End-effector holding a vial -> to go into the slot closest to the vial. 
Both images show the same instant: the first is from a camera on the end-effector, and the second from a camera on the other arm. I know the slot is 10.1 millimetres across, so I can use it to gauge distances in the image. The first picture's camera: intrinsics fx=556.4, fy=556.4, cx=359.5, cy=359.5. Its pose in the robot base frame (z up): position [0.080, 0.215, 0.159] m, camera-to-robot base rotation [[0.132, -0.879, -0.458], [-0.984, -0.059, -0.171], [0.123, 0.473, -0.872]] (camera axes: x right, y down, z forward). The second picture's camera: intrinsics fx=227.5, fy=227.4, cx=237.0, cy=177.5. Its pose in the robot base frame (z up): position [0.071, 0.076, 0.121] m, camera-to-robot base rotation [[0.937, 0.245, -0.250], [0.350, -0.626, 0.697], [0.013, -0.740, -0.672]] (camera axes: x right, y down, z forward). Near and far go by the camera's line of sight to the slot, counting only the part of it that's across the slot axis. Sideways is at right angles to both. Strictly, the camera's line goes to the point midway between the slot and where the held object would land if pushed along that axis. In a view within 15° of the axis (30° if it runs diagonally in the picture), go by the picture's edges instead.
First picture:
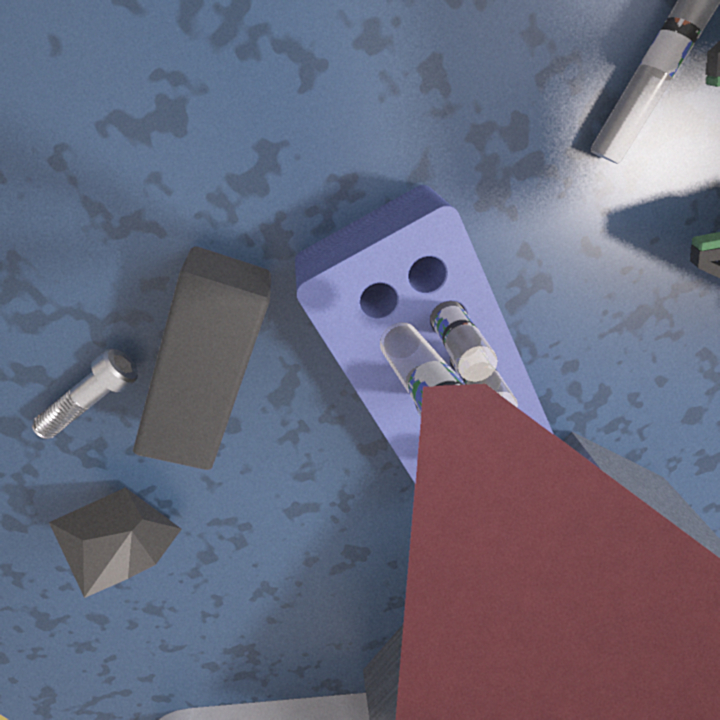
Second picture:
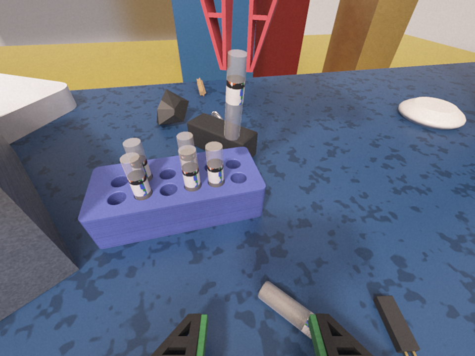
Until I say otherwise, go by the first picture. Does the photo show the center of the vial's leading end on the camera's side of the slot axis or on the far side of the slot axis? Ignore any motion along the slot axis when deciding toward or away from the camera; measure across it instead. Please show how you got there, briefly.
The first picture: leading end at [398, 340], slot at [378, 301]
The second picture: leading end at [231, 136], slot at [233, 163]
Let g be the gap along the axis, d the offset away from the first picture's camera, and s the offset to the right in the first picture
s ≈ 0.8 mm
In the first picture it looks 9.8 mm out along the axis: 0.41 g + 0.91 d - 0.01 s = 9.8
In the second picture it looks 16.4 mm out along the axis: 0.78 g - 0.09 d - 0.62 s = 16.4
Solving: g = 21.8 mm, d = 1.0 mm
=> far side

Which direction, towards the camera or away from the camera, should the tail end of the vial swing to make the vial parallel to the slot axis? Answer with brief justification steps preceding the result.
Leading end at [398, 340]
20 mm back along its center line: [426, 376]
If it were straight, that would be at [417, 385]
The difference has a component of 4.3 px towards the camera
At about 4.29 px/mm, that's 4.3 / 4.29 = 1.0 mm
Its tail end leans asin(1.0 / 20) = 3° that way, so its leading end points away from the camera
=> away

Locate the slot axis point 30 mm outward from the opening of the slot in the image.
[400, 354]

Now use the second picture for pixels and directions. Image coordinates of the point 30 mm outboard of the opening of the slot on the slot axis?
[233, 123]

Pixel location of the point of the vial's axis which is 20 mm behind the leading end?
[233, 106]

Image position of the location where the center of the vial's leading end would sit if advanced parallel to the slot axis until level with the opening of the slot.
[231, 164]

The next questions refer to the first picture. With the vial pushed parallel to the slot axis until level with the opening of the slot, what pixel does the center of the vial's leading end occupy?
[383, 303]
